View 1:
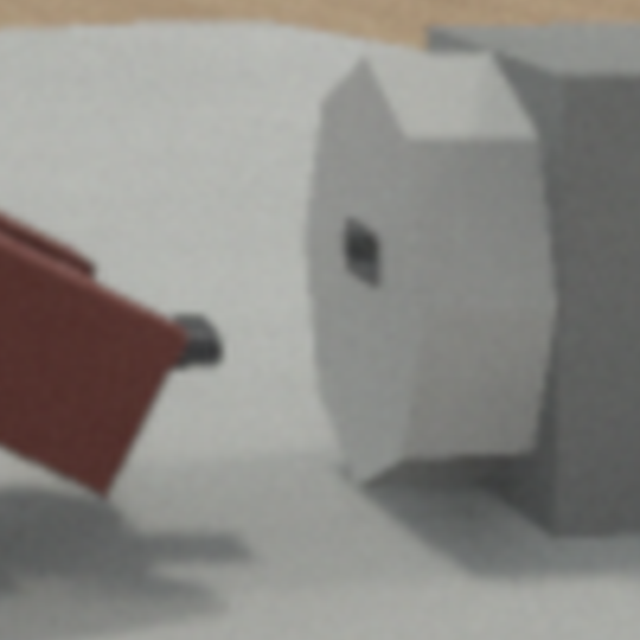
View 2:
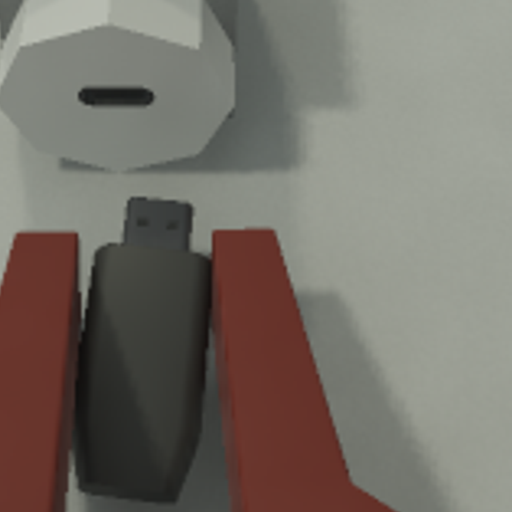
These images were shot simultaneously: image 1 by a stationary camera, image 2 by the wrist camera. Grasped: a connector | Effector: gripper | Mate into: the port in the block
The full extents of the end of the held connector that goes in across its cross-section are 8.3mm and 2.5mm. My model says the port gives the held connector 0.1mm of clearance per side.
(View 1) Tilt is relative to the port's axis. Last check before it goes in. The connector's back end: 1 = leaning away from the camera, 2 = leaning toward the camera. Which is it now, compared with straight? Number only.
1
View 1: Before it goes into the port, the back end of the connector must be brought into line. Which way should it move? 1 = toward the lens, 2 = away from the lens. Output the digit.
1
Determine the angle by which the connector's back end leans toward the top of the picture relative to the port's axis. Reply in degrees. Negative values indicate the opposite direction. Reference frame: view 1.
-4
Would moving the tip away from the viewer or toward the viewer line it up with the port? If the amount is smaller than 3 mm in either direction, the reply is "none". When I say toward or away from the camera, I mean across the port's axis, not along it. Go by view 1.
away
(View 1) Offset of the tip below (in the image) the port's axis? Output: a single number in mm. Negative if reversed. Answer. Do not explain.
5.7
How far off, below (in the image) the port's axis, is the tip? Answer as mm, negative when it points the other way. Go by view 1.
5.7
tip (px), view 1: (214, 338)
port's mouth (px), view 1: (362, 252)
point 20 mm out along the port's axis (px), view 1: (91, 260)
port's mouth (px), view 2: (116, 96)
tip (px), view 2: (160, 202)
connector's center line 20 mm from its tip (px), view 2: (141, 370)
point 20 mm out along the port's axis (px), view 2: (105, 237)
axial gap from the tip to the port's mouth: 12.5 mm
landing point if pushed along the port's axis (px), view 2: (163, 118)
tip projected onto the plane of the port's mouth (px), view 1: (385, 331)
